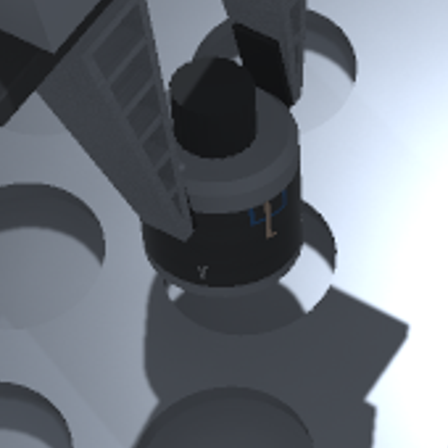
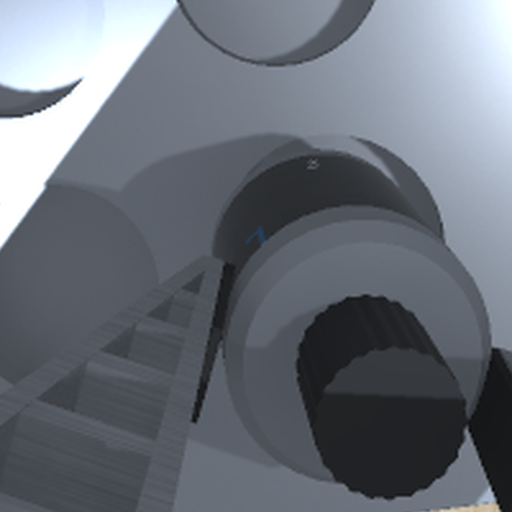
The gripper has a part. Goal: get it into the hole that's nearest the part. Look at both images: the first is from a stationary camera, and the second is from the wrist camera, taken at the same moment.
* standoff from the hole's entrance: 10.2 mm
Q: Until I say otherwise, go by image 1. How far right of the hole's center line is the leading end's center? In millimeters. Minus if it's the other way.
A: -4.2
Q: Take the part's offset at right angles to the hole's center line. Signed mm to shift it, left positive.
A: -4.2 mm
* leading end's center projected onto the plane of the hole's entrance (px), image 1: (232,270)
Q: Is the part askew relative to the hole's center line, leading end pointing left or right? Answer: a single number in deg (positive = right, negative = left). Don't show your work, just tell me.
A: -9
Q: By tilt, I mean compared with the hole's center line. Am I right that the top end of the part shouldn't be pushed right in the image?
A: Yes
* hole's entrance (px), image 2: (333,243)
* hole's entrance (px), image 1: (249,260)
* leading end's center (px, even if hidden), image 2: (313,247)
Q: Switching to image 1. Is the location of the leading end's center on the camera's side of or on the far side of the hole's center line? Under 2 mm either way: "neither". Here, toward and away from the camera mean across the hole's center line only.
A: neither
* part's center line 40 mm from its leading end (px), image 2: (377,391)
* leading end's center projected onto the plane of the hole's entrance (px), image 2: (313,227)
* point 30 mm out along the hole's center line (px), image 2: (336,317)
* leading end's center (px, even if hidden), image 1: (223,244)
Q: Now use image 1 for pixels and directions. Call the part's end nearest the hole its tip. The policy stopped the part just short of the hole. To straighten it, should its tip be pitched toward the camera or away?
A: Its tip should be pitched away from the camera.
